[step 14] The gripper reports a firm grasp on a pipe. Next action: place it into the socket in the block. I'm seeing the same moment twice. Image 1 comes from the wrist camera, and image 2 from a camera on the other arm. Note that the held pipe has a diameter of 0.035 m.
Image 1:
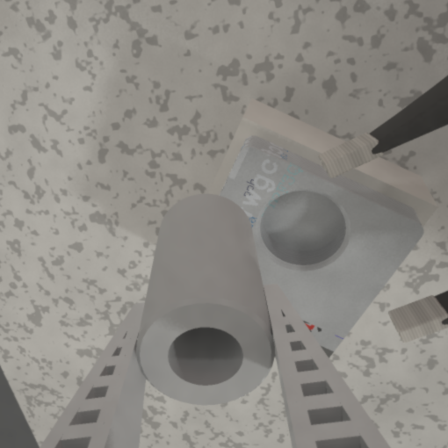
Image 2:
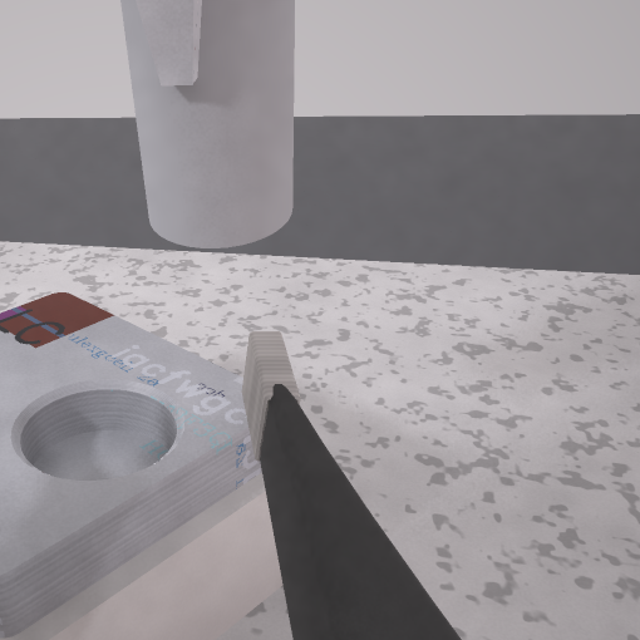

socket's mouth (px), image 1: (302, 231)
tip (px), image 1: (205, 237)
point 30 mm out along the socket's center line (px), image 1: (300, 265)
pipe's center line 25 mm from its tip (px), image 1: (205, 272)
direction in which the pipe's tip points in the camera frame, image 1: [0.00, -0.44, 0.90]
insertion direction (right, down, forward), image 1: [0.19, -0.45, 0.87]
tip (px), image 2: (219, 210)
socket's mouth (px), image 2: (97, 424)
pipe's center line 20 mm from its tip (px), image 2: (215, 132)
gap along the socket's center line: 45.4 mm
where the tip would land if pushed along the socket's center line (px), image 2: (220, 369)
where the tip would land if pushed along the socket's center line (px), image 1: (225, 189)

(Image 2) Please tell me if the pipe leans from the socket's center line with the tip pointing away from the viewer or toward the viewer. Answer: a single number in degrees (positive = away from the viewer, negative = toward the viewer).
11

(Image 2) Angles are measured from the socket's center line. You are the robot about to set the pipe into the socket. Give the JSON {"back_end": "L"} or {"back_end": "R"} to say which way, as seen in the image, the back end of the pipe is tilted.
{"back_end": "L"}

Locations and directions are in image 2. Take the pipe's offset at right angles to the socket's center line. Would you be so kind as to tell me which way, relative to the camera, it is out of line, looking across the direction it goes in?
Away from the camera

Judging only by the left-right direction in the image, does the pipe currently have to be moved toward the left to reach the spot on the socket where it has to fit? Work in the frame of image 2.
Yes

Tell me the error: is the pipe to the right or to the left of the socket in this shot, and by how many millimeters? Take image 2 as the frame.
To the right, 32.7 millimeters

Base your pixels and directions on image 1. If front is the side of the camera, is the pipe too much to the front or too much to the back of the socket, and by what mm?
Too much to the front, 13.3 mm.

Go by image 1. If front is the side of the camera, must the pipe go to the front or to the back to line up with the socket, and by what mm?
To the back, 13.3 mm.
